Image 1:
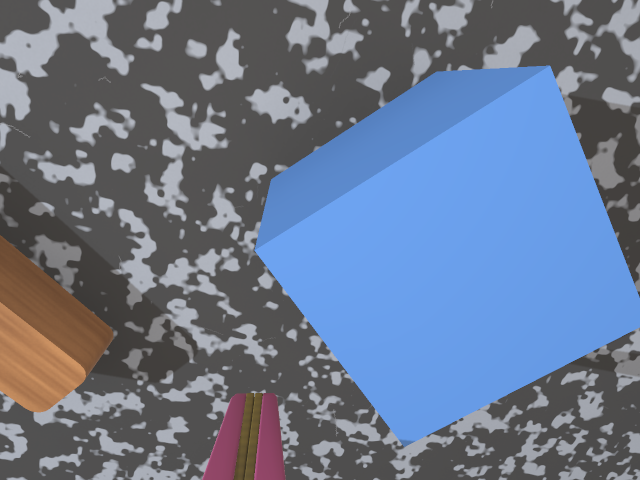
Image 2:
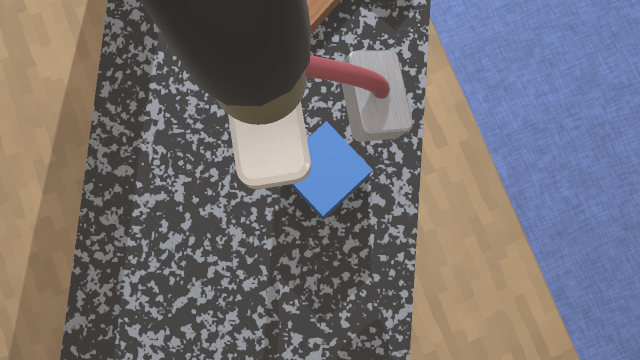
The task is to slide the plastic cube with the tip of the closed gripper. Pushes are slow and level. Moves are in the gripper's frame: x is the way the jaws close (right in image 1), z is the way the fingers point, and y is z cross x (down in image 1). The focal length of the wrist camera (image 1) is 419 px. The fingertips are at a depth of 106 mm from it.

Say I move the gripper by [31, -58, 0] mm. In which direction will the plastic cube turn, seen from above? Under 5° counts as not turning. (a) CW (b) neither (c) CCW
a

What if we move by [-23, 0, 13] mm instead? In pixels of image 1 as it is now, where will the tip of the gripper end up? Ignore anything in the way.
[177, 368]
